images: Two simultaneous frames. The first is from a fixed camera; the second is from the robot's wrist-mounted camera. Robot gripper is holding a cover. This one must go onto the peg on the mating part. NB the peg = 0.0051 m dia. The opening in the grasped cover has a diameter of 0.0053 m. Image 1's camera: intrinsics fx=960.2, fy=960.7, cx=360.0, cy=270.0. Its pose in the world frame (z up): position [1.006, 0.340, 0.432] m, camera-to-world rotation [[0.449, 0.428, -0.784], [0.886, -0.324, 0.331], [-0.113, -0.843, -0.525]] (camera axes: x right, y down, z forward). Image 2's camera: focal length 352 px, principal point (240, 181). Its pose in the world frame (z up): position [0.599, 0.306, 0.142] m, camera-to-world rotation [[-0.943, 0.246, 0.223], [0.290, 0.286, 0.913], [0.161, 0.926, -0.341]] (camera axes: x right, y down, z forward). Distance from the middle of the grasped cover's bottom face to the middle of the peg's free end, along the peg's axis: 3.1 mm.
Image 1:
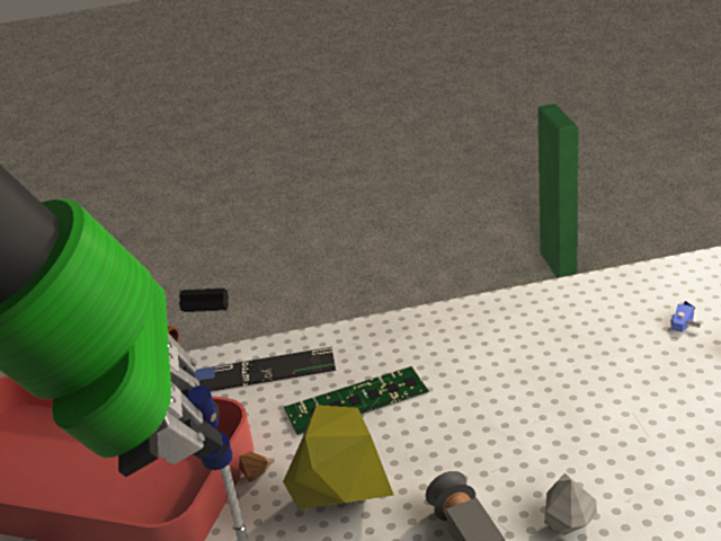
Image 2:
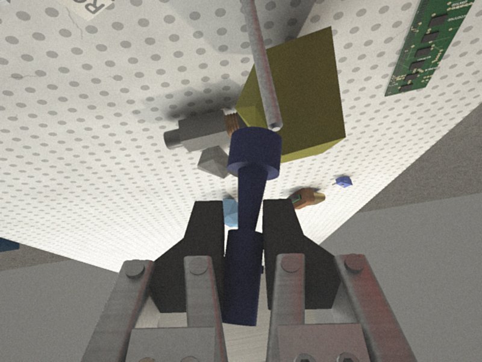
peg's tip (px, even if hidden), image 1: (220, 451)
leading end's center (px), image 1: (217, 456)
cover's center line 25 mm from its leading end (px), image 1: (209, 430)
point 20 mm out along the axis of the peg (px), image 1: (213, 423)
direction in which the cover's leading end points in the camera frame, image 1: [0.04, 0.68, 0.73]
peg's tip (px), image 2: (276, 129)
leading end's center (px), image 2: (256, 138)
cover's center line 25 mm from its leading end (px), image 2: (248, 212)
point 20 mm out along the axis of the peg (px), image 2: (288, 184)
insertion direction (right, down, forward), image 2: [-0.16, -0.93, 0.34]
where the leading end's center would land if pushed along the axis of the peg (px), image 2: (255, 130)
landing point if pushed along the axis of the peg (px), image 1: (218, 461)
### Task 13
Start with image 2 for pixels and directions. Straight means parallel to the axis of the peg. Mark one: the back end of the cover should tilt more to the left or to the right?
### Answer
right
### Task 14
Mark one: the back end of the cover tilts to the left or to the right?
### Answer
left
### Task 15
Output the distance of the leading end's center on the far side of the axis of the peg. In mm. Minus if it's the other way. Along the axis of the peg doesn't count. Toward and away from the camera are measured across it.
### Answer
-2.7
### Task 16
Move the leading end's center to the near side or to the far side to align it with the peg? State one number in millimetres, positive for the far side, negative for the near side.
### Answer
2.7
